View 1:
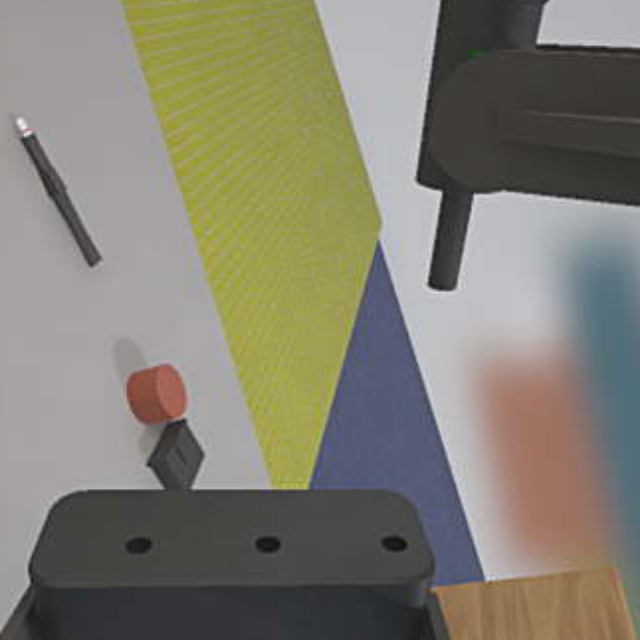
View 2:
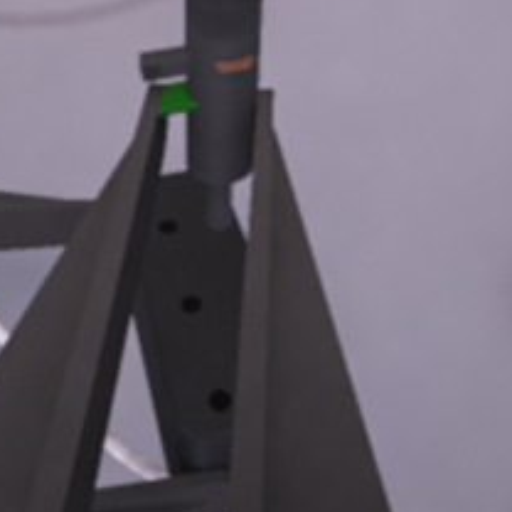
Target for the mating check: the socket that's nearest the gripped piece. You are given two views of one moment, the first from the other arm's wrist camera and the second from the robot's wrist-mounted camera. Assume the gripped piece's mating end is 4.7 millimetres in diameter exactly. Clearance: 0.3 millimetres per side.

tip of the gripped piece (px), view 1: (441, 286)
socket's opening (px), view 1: (394, 543)
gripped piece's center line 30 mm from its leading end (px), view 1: (479, 72)
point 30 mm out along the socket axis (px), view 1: (415, 418)
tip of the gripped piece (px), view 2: (219, 221)
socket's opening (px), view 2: (220, 400)
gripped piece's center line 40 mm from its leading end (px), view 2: (222, 53)
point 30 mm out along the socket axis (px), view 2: (227, 309)
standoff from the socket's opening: 0.0560 m
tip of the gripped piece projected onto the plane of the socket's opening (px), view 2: (206, 403)
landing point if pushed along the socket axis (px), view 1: (396, 553)
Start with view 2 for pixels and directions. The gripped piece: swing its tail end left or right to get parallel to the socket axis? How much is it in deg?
right, 2°
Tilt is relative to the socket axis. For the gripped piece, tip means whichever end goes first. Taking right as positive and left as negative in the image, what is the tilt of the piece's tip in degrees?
2°
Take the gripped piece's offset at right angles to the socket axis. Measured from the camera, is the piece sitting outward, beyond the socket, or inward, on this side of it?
Inward
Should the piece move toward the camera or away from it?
away
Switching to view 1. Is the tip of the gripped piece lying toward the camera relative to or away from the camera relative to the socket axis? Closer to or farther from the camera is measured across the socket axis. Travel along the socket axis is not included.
toward
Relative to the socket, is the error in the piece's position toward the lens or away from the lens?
Toward the lens
